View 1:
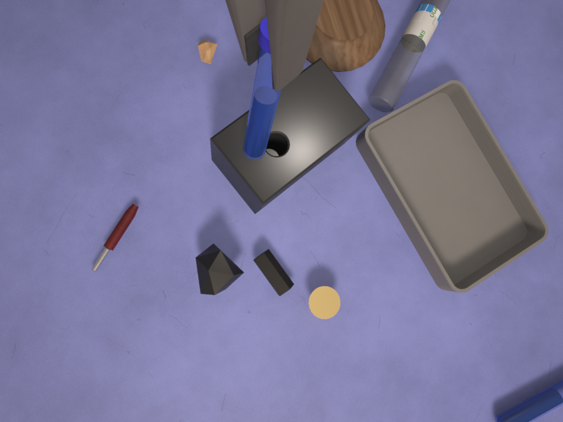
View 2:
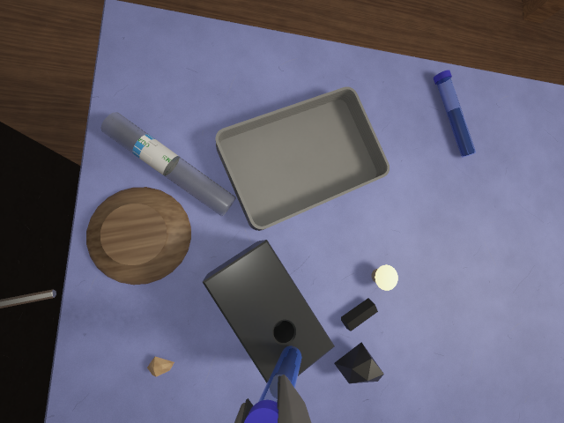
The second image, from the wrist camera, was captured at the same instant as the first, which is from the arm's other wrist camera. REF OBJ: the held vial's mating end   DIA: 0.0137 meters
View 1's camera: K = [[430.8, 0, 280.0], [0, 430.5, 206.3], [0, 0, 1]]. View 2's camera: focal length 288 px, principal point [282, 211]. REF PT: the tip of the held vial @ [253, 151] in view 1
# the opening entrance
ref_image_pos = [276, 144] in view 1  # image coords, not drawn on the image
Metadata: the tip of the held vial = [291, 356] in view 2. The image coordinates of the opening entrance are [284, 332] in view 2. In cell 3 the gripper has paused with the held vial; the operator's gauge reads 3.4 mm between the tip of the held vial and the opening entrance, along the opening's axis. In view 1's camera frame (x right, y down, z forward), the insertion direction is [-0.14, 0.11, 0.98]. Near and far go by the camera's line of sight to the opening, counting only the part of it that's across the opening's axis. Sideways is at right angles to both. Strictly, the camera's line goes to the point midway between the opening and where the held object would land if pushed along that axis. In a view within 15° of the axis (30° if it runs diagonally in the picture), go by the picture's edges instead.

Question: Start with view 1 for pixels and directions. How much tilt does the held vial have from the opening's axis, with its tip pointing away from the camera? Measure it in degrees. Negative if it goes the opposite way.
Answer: -18.7

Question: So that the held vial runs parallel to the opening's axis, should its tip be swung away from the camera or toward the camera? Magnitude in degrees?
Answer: Away, 18.7 deg

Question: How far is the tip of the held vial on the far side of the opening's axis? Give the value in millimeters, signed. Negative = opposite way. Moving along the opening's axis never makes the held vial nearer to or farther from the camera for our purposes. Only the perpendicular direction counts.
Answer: -10.6

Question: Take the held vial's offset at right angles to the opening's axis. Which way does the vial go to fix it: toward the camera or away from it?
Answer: Away from the camera, 10.6 mm.

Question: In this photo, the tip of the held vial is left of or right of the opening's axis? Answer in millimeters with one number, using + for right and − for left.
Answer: -11.1
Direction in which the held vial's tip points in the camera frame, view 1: [-0.17, 0.43, 0.88]
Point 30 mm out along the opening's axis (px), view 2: [294, 347]
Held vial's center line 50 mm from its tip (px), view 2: [281, 386]
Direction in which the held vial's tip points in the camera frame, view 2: [0.14, 0.19, 0.97]
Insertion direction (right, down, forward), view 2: [-0.19, 0.12, 0.97]
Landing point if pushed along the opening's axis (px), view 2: [290, 354]
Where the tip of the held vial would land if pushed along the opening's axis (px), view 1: [253, 152]

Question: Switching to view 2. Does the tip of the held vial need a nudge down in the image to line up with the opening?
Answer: No

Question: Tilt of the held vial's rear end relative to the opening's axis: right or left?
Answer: Left

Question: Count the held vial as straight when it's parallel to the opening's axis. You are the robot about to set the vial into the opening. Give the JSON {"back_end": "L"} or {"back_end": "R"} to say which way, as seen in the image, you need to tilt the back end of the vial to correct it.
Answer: {"back_end": "R"}
